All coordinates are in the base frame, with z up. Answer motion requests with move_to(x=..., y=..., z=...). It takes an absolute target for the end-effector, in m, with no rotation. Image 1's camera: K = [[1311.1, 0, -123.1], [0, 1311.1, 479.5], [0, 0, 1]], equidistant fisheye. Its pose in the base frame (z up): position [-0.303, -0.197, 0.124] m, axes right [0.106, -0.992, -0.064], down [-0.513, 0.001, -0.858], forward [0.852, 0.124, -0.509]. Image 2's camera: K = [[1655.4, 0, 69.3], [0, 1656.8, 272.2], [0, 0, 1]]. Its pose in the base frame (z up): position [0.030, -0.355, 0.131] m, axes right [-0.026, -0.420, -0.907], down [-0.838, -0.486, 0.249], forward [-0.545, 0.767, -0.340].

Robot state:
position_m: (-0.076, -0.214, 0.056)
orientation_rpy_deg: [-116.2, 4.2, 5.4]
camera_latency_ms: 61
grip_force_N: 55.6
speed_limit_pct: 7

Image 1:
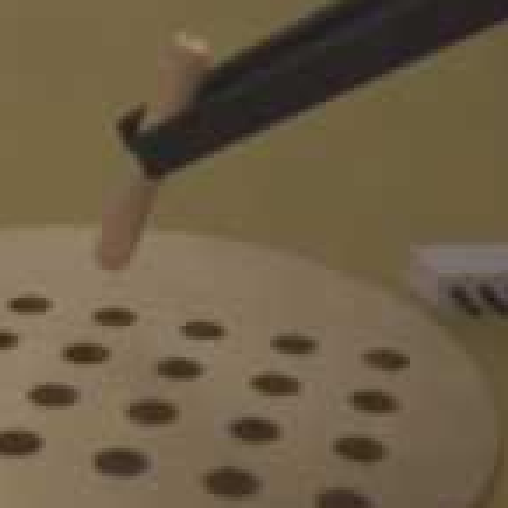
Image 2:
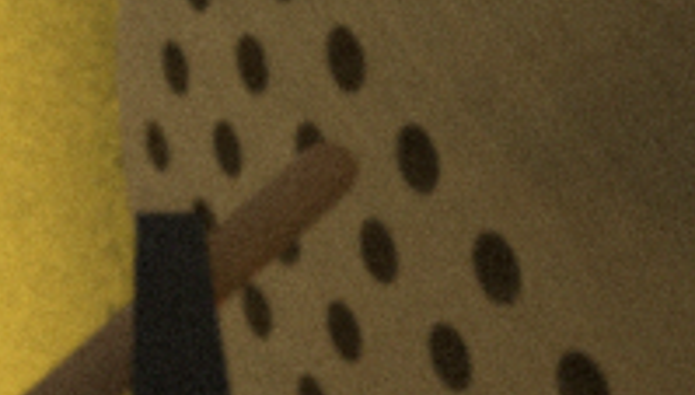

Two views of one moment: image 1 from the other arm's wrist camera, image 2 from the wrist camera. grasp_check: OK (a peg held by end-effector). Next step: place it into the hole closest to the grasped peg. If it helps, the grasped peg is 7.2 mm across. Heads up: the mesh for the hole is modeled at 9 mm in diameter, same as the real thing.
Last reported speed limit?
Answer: 7%
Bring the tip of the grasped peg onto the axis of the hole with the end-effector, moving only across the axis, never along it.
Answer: move_to(x=-0.079, y=-0.215, z=0.056)
